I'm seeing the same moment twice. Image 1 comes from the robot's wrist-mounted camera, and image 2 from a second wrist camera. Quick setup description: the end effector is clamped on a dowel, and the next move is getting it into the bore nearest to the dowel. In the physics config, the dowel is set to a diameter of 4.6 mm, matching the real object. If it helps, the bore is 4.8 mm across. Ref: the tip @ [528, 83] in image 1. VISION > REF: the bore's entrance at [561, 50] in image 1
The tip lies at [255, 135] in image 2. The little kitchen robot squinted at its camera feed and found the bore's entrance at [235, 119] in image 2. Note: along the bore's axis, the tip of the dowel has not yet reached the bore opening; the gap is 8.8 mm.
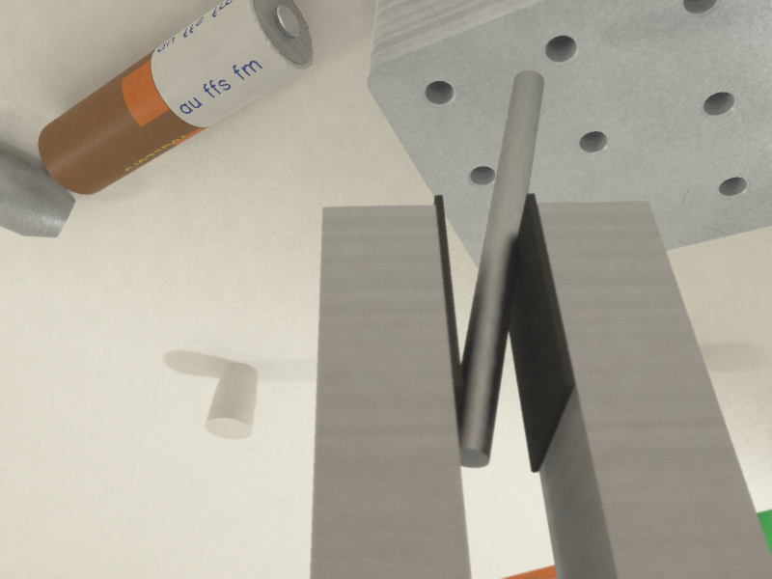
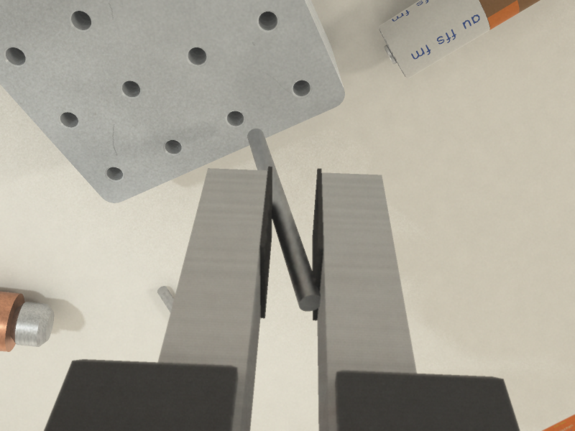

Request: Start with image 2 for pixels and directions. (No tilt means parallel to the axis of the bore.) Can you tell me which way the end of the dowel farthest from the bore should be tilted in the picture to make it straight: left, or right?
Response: Left
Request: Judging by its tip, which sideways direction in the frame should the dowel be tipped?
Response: Right
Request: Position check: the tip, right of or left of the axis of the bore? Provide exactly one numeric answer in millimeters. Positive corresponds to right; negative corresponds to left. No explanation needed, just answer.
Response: 5.6
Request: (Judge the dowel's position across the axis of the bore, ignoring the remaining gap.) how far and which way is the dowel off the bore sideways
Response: 5.6 mm right
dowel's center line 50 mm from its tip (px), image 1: [482, 361]
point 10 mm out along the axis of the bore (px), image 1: [566, 90]
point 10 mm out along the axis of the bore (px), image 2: [234, 137]
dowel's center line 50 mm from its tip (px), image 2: [296, 261]
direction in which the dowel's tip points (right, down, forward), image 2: [-0.21, -0.62, 0.75]
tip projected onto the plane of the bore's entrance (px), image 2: [255, 119]
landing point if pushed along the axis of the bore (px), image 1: [525, 48]
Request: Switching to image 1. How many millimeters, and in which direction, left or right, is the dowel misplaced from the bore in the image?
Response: 5.4 mm, left
